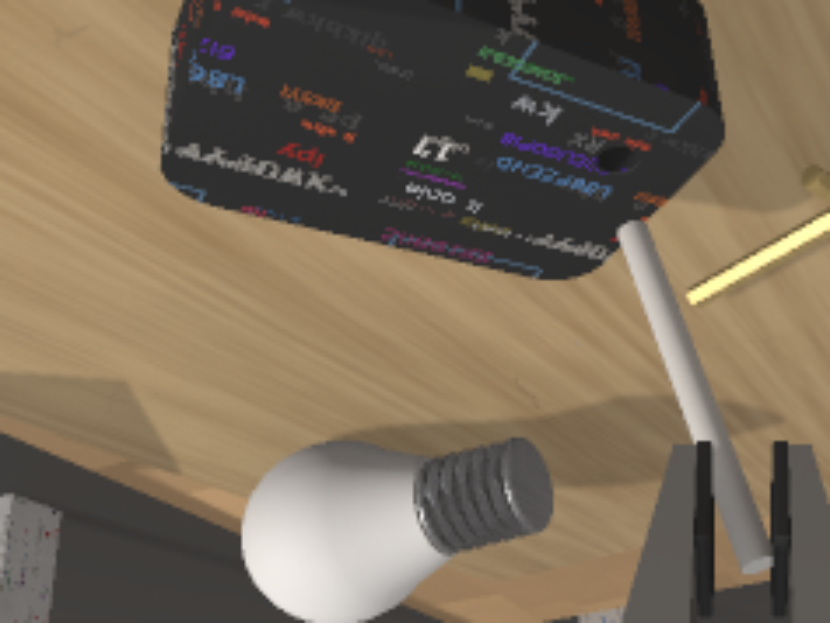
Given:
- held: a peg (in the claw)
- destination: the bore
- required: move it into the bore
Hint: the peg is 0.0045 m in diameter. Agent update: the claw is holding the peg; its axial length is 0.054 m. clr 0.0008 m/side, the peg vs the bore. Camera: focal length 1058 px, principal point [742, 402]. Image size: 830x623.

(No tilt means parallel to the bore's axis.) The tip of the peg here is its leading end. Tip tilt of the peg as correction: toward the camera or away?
As correction, the tip should be tilted 7° toward the camera.
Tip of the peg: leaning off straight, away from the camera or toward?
Away
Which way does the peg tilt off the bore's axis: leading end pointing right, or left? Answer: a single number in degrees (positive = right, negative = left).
-11
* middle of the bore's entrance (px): [618, 160]
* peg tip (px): [632, 231]
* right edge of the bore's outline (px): [638, 158]
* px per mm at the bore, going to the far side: 4.1
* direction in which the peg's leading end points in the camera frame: [-0.33, -0.82, 0.47]
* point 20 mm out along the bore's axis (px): [631, 276]
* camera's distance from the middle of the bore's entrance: 16.3 cm
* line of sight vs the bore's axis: 53 degrees
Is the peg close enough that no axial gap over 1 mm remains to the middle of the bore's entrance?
no
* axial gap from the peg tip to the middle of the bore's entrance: 13 mm
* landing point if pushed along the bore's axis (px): [624, 160]
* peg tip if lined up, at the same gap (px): [626, 231]
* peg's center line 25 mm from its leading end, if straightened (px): [651, 387]
